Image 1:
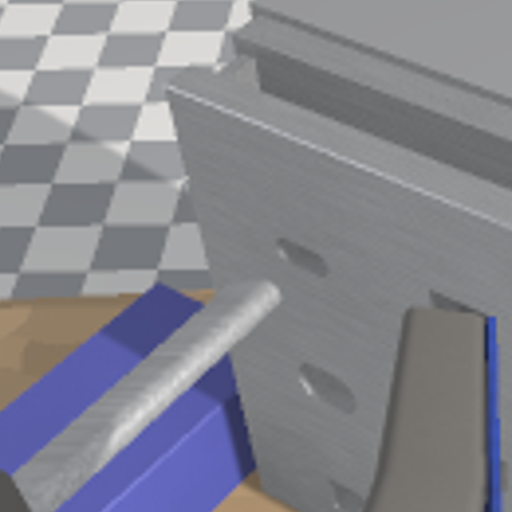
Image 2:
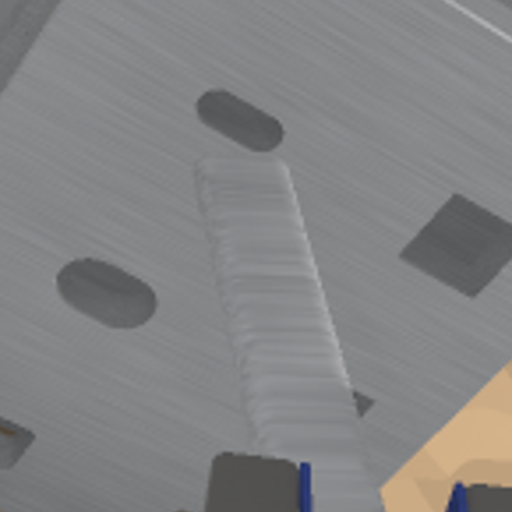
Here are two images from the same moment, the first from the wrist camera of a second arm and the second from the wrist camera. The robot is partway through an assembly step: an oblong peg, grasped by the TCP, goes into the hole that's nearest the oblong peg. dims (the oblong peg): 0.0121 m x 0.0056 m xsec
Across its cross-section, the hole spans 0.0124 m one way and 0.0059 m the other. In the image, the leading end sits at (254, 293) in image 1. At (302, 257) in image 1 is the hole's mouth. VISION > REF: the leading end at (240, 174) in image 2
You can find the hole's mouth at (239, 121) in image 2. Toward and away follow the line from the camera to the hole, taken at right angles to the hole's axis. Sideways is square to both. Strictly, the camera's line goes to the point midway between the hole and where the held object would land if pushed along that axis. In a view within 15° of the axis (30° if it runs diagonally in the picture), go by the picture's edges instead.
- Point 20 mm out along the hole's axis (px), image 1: (228, 322)
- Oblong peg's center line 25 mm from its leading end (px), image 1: (168, 371)
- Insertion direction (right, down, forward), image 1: [0.58, -0.59, 0.56]
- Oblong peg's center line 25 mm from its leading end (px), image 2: (271, 297)
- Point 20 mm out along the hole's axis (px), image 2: (234, 215)
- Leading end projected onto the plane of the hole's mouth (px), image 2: (243, 115)
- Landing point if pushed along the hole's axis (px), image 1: (300, 253)
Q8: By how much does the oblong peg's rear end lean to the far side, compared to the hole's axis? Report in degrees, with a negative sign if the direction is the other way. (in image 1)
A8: -10
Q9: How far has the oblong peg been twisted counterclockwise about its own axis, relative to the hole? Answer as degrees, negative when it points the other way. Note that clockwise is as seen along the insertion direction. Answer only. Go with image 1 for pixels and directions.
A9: 23
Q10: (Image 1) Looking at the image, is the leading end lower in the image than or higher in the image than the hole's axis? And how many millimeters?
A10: 0.8 mm higher
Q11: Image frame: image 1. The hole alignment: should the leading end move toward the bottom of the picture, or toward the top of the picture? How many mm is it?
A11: 0.8 mm down
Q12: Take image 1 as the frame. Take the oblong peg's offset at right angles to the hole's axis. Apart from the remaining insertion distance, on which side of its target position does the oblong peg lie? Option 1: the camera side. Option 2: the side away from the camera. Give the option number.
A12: 1
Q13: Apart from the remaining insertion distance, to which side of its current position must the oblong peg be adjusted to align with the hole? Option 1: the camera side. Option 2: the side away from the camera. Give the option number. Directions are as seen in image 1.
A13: 2
